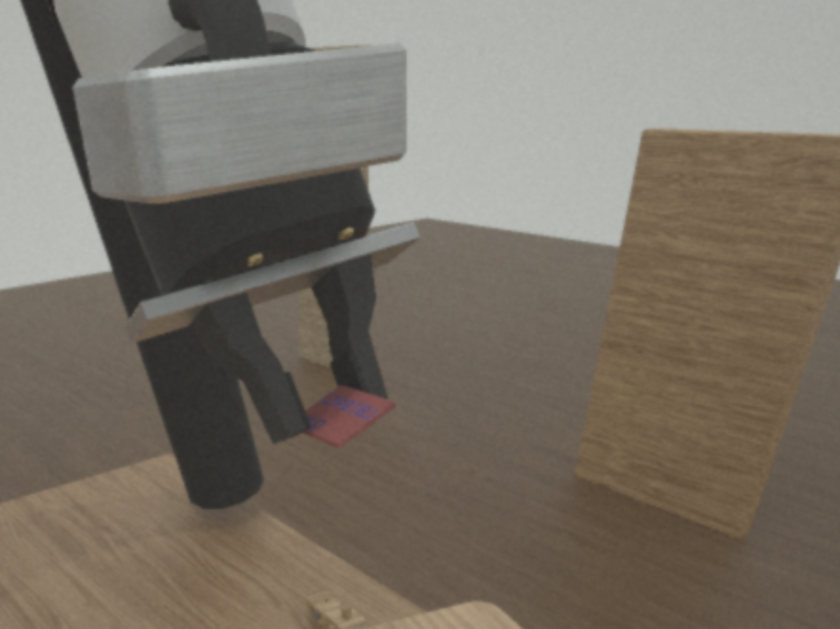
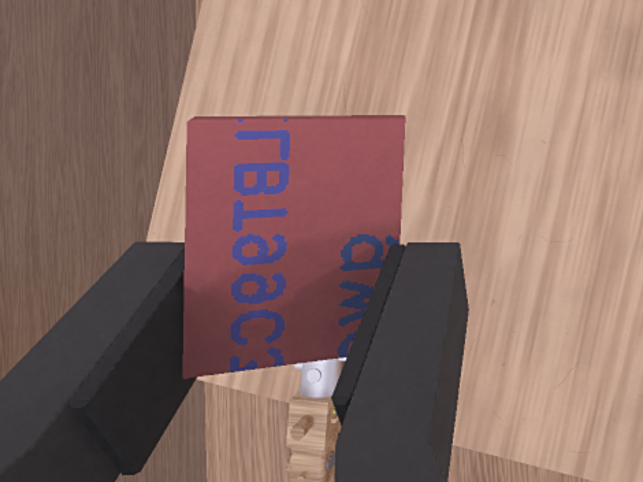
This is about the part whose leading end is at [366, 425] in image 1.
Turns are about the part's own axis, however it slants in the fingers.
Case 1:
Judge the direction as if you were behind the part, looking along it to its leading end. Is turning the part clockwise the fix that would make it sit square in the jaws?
No
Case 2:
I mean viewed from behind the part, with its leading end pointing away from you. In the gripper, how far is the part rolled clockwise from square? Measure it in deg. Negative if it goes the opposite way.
+16.0
